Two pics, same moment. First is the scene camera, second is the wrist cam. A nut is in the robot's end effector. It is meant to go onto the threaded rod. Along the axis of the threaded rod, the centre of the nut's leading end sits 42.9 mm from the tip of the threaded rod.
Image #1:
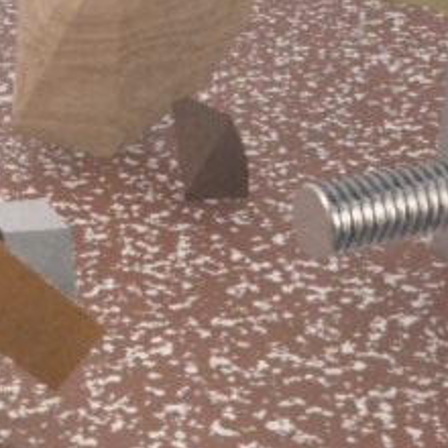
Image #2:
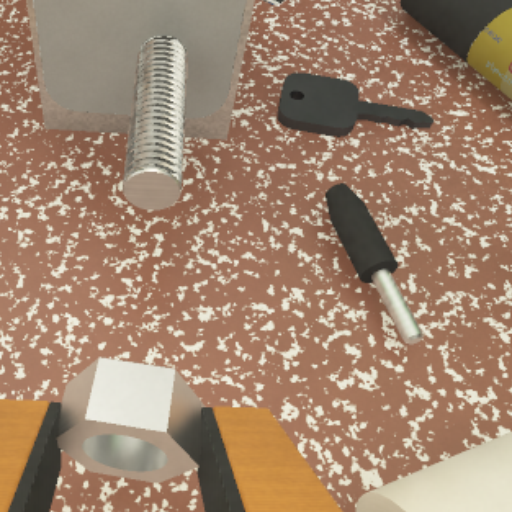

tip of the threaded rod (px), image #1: (310, 221)
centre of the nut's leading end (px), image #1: (52, 274)
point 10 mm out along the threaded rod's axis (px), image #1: (252, 233)
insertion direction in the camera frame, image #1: [0.94, -0.22, 0.27]
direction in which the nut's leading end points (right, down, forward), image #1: [0.96, -0.10, 0.25]
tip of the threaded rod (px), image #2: (151, 191)
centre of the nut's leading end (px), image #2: (135, 393)
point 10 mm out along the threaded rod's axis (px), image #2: (148, 231)
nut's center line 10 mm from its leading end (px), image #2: (124, 452)
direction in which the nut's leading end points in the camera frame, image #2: [0.17, -0.79, 0.59]
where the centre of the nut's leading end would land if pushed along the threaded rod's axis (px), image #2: (151, 192)
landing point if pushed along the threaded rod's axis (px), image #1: (310, 222)

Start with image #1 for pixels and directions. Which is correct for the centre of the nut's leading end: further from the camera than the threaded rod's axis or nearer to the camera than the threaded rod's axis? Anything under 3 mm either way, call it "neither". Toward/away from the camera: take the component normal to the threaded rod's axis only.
neither

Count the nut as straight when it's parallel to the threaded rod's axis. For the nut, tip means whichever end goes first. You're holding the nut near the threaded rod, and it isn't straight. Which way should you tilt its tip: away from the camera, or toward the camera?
away

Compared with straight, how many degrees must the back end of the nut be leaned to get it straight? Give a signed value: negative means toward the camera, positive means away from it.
-2°

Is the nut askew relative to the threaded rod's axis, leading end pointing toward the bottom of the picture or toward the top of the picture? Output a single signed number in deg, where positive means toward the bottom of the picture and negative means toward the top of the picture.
+7

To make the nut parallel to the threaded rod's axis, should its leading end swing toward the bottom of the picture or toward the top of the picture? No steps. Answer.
up
